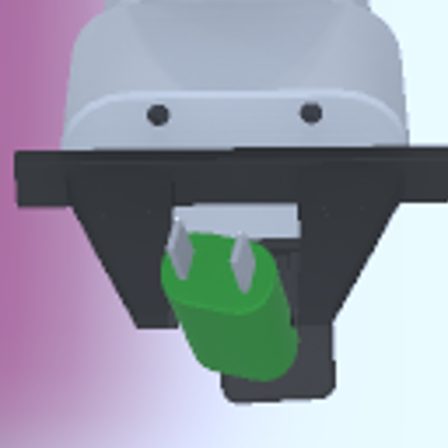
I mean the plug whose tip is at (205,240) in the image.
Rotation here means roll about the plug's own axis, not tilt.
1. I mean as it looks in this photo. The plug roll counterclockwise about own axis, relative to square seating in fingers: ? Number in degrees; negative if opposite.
-15

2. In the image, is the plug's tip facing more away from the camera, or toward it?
toward
